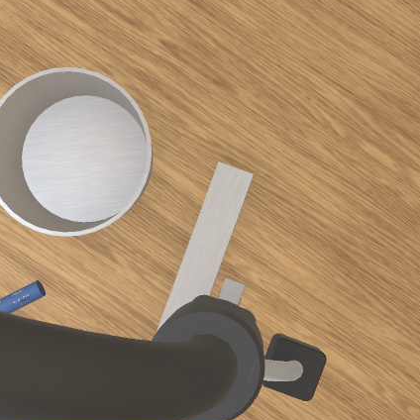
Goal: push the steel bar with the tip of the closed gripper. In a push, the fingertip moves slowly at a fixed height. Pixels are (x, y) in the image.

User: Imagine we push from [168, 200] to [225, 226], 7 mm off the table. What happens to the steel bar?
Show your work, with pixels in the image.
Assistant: In the image, it goes mostly right.
The center of mass is at [204, 257].
The push's line passes above the center of mass.
Pushing right, above the center of mass, turns it clockwise.
Answer: It slides, and turns clockwise by about 20° (seen from above).
